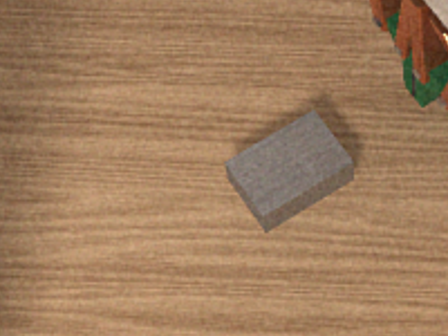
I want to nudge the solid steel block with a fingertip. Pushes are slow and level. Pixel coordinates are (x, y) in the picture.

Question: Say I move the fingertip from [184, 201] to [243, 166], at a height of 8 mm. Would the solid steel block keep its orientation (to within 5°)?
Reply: No
